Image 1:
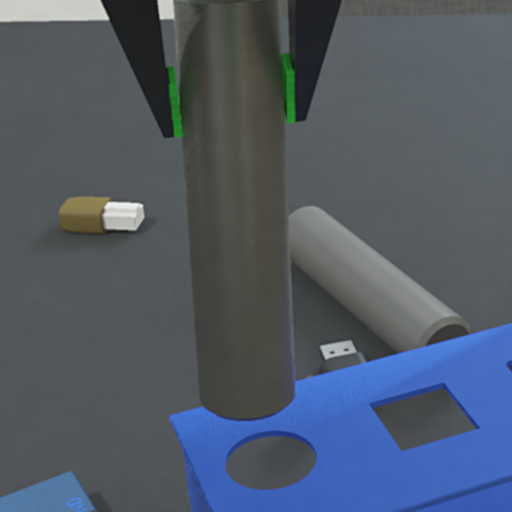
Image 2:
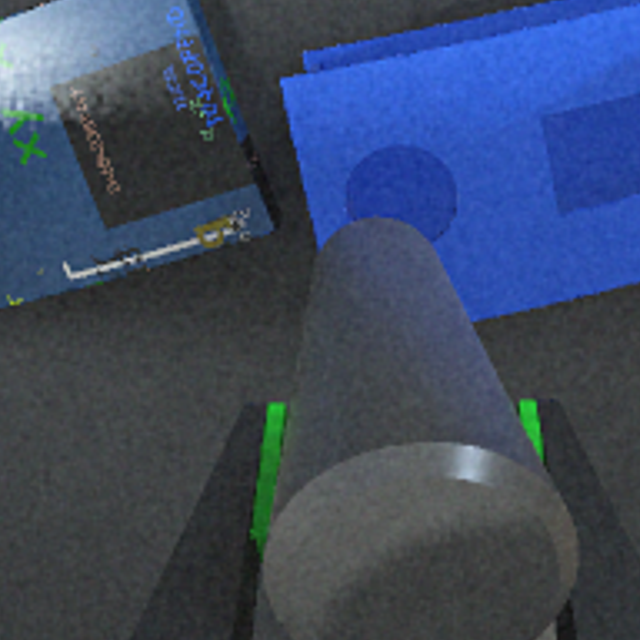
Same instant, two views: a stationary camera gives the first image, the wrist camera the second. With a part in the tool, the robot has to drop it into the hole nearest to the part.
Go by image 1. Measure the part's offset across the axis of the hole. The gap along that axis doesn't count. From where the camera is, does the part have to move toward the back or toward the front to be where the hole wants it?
back
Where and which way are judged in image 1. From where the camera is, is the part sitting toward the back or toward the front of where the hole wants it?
front
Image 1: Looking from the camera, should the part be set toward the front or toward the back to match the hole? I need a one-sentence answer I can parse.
It should be set toward the back.
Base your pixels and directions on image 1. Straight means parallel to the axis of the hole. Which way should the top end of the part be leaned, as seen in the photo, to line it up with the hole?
Left
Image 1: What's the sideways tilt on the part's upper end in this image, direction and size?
Right, 3°
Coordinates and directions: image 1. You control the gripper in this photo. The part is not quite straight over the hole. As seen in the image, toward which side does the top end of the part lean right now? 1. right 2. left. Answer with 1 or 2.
1
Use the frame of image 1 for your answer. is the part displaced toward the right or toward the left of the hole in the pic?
toward the left
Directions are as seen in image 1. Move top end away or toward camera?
toward
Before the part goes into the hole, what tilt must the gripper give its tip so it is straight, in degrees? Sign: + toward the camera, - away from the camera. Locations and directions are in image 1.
-9°
